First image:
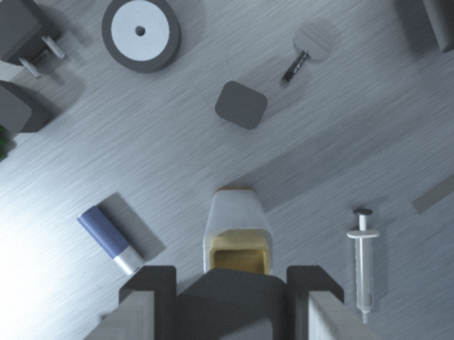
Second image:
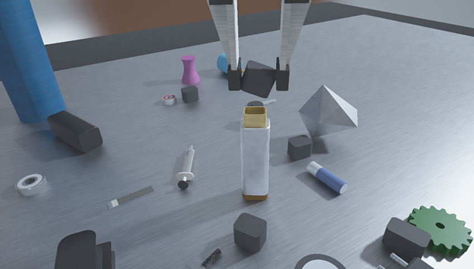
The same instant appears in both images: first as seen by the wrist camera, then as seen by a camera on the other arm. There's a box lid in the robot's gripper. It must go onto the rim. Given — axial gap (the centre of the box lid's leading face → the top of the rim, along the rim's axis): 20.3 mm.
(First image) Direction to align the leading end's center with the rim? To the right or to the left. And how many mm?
1 mm left
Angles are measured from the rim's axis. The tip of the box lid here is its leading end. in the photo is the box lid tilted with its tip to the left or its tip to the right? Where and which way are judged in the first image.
right
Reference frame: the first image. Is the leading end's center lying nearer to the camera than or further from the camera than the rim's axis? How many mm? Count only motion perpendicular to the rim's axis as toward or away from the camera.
4 mm further
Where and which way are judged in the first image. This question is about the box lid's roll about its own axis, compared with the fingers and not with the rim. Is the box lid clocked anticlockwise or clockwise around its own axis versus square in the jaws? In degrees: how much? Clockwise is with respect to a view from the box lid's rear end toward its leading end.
1° clockwise
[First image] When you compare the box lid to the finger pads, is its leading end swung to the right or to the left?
right
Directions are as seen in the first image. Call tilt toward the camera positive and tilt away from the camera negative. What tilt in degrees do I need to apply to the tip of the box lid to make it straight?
+5°
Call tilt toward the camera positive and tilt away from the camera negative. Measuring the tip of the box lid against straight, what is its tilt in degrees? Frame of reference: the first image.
-5°
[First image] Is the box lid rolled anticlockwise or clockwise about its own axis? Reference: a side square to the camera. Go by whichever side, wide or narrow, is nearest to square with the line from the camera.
anticlockwise
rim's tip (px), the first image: [239, 268]
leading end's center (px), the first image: [244, 305]
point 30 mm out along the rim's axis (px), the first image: [242, 311]
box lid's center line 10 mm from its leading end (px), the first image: [233, 321]
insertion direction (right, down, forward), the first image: [0.00, -0.14, 0.99]
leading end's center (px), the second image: [253, 89]
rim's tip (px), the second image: [255, 110]
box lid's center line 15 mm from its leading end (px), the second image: [259, 75]
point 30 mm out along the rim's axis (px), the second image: [254, 80]
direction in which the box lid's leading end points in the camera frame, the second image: [-0.32, 0.75, 0.58]
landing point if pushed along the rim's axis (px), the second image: [254, 108]
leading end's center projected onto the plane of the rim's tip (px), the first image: [242, 277]
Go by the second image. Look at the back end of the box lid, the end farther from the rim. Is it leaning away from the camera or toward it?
Toward it
